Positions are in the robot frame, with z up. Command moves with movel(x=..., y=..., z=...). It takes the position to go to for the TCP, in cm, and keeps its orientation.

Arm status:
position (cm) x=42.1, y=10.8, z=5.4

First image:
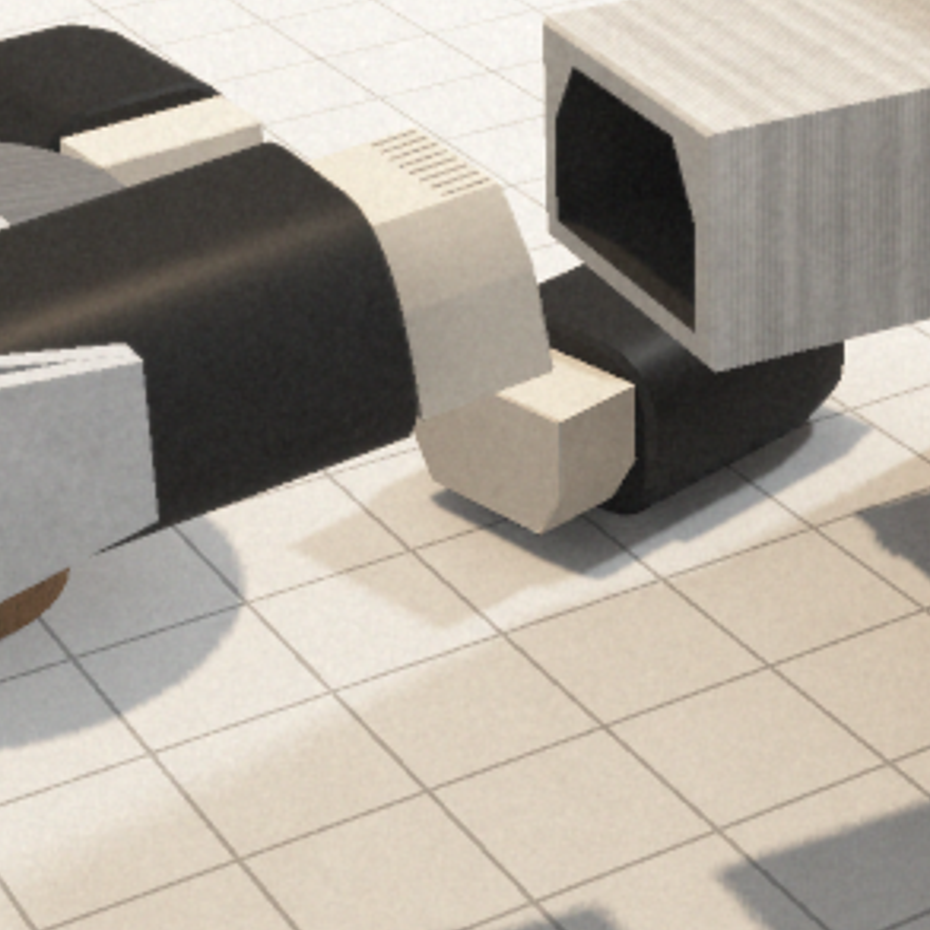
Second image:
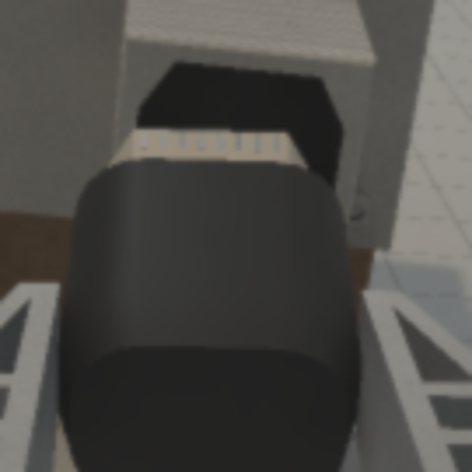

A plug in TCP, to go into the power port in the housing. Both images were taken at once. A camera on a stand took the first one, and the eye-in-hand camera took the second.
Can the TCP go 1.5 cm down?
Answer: movel(x=42.1, y=10.8, z=3.9)
